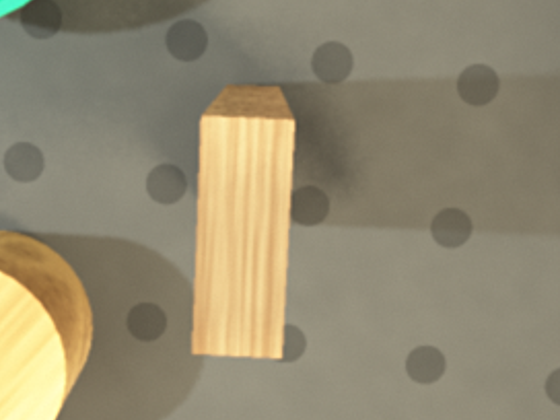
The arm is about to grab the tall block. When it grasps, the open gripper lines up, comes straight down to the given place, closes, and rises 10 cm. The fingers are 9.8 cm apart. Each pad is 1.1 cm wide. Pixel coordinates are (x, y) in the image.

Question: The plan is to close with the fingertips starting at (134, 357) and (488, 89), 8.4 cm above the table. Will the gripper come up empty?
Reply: No
